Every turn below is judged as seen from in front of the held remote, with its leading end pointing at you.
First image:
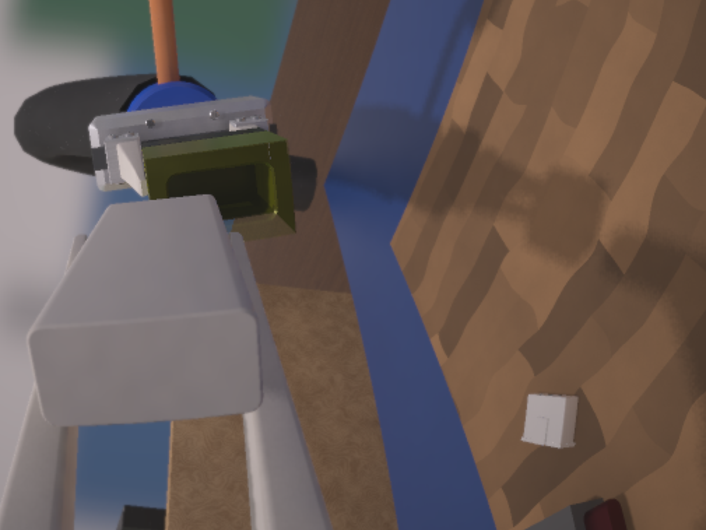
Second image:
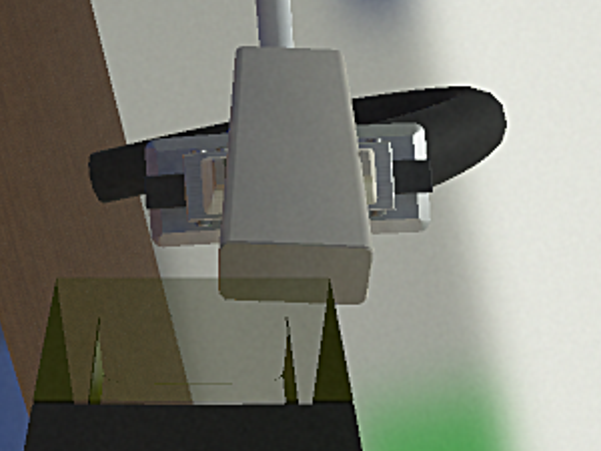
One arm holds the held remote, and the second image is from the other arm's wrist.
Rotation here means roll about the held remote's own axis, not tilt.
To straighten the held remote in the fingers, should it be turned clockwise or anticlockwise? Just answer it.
Anticlockwise
